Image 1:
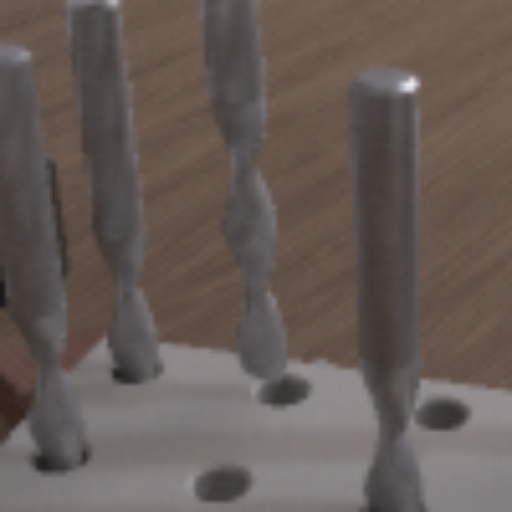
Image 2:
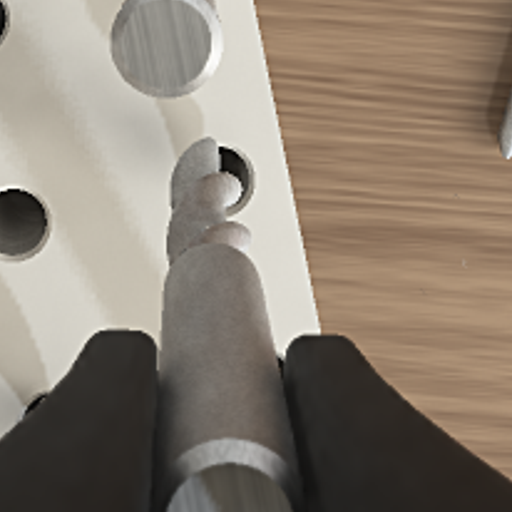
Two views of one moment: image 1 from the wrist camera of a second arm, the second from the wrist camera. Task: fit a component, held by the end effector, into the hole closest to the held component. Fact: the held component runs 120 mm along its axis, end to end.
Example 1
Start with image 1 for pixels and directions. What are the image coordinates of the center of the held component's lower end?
[263, 372]

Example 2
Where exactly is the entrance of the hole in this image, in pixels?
[281, 389]

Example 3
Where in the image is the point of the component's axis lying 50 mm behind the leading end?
[244, 169]

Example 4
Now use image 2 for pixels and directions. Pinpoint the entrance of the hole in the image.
[216, 180]

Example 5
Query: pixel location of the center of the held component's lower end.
[204, 169]

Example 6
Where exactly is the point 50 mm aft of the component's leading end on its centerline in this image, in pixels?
[209, 250]

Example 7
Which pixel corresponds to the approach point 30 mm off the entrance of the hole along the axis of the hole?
[221, 229]

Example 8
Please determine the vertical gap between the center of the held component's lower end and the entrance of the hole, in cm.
0.50 cm

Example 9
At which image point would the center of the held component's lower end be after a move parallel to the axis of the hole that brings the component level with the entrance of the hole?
[203, 163]

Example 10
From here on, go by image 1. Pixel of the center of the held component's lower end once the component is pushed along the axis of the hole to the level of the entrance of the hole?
[265, 391]

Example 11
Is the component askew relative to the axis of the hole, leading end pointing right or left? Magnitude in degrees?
Right, 1 degree

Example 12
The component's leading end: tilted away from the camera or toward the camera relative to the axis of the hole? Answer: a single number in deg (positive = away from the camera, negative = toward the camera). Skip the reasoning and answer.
-1

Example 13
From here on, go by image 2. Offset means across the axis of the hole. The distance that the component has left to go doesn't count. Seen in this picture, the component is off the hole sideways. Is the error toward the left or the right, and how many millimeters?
Toward the left, 2.3 mm

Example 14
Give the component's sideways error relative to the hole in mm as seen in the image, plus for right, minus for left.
-2.3 mm
